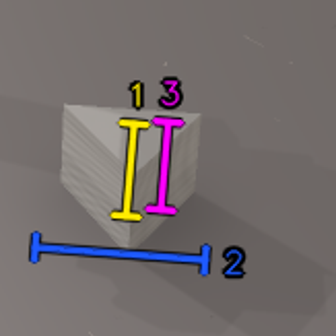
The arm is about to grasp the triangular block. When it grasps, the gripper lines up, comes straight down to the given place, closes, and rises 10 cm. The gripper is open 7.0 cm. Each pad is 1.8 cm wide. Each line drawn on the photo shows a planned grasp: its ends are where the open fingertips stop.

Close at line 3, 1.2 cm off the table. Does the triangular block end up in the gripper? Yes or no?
No
